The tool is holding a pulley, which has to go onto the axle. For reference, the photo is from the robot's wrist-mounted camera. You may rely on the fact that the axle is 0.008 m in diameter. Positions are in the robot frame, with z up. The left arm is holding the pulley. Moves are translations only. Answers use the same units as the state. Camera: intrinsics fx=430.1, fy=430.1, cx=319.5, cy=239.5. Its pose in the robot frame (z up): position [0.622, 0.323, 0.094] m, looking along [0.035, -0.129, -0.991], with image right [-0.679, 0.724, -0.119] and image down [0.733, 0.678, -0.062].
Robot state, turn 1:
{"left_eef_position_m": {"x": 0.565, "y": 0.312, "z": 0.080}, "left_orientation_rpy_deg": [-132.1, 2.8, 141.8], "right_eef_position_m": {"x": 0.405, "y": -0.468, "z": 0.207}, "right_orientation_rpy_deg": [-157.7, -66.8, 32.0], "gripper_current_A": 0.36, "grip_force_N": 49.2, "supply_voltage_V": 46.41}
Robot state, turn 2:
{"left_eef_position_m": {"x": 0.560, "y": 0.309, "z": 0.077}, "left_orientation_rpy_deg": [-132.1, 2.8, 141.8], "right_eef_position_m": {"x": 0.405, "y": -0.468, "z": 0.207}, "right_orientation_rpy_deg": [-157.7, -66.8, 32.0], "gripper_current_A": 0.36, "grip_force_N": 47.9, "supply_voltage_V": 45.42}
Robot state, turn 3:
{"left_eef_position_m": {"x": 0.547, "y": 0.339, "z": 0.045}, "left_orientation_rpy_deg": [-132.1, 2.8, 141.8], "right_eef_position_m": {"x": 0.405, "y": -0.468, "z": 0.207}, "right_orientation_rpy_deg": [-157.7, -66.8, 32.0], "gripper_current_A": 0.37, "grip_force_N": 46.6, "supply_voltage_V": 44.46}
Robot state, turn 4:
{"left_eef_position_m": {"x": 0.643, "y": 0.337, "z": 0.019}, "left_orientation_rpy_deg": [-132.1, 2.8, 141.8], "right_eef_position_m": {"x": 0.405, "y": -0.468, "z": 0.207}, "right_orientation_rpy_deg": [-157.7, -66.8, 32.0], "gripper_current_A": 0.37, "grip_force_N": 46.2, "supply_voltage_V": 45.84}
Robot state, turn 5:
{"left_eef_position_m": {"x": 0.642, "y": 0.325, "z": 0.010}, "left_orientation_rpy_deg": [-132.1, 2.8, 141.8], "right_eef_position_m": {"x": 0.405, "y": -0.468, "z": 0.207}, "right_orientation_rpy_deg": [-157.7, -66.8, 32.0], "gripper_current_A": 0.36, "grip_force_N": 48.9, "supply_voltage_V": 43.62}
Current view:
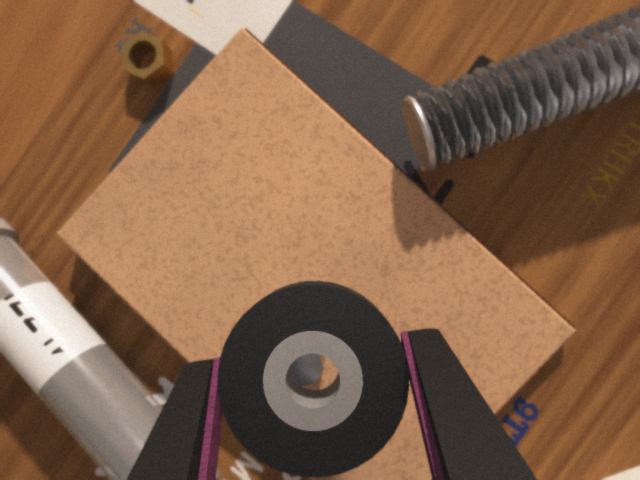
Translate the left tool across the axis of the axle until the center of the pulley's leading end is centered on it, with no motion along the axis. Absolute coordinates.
{"x": 0.644, "y": 0.323, "z": 0.010}
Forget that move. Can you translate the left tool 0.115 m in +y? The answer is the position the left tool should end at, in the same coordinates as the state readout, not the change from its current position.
{"x": 0.642, "y": 0.440, "z": 0.010}
